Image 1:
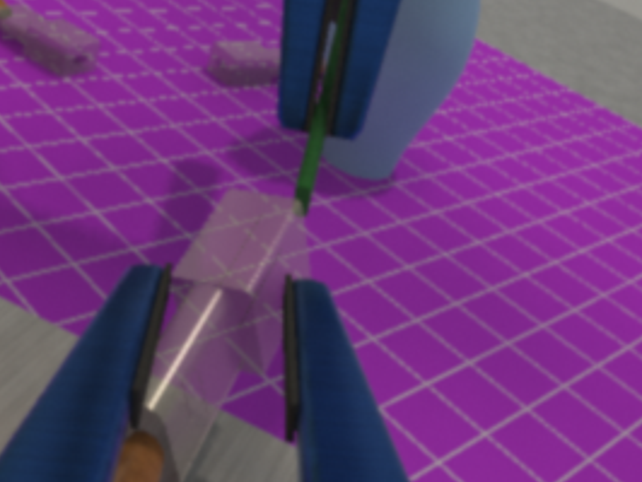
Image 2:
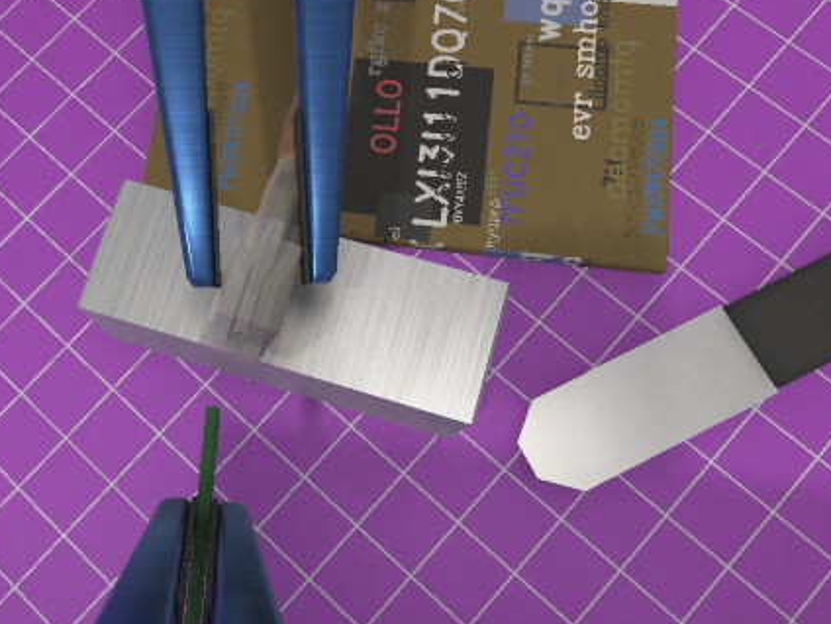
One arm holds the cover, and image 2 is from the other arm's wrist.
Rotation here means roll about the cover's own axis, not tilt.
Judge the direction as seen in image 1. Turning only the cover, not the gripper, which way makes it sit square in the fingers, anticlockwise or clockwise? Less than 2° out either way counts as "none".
clockwise
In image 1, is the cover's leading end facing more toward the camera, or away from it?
away
